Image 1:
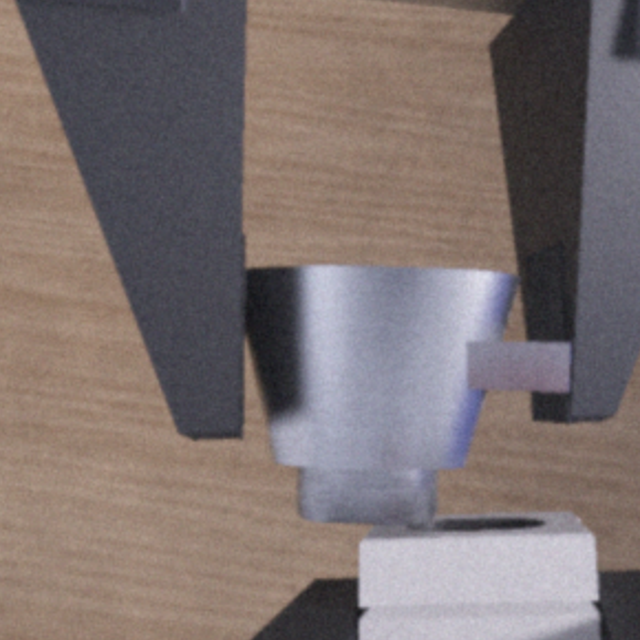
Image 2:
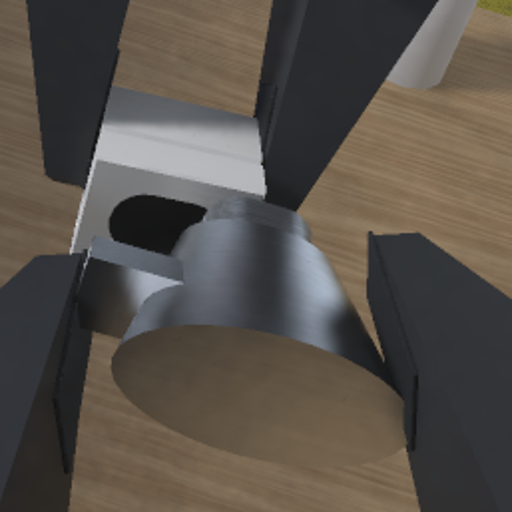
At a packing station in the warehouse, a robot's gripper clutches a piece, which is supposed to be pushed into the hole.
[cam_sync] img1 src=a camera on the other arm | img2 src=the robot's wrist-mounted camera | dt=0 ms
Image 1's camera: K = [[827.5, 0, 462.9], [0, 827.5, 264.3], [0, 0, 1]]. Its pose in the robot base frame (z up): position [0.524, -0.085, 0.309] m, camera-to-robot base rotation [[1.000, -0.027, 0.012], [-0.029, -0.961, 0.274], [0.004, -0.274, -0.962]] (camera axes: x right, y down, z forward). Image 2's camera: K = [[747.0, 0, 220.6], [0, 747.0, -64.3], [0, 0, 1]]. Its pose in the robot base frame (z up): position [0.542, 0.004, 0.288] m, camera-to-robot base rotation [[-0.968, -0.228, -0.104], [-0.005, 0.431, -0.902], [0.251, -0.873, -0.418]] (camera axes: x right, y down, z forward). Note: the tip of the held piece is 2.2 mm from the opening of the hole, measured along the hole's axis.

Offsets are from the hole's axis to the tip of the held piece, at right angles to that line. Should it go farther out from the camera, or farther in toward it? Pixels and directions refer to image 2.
Farther out from the camera, 1.2 mm.
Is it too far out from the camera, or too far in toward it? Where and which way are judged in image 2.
Too far in toward the camera, 1.2 mm.
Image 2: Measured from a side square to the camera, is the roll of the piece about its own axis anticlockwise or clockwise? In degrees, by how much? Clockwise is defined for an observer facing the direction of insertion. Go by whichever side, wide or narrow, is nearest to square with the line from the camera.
21° clockwise
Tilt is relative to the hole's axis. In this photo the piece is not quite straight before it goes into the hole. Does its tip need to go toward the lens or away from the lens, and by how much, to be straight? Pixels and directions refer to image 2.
Toward the lens, 3°
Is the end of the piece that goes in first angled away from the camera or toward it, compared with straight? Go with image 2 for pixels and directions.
away
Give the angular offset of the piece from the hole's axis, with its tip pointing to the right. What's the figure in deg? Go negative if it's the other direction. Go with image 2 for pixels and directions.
2
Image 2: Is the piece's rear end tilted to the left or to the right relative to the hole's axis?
Left
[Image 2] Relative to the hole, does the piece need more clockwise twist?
No.
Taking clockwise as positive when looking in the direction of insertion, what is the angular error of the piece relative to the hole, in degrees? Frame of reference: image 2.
2°
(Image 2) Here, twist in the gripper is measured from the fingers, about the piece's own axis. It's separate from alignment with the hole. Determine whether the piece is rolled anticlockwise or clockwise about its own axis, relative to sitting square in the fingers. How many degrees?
21° clockwise
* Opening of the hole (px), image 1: [476, 524]
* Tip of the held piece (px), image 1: [366, 516]
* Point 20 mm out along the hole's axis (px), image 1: [471, 376]
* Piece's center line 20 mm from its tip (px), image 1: [372, 362]
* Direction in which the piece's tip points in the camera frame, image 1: [-0.02, 0.99, -0.12]
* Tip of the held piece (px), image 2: [256, 230]
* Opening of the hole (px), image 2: [165, 229]
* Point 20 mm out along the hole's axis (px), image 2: [158, 327]
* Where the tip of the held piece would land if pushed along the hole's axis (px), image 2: [255, 221]
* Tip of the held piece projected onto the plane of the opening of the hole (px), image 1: [366, 533]
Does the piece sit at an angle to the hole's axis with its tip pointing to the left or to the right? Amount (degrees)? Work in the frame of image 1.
3° left
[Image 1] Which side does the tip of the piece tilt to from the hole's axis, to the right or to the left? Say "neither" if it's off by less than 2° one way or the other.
Left
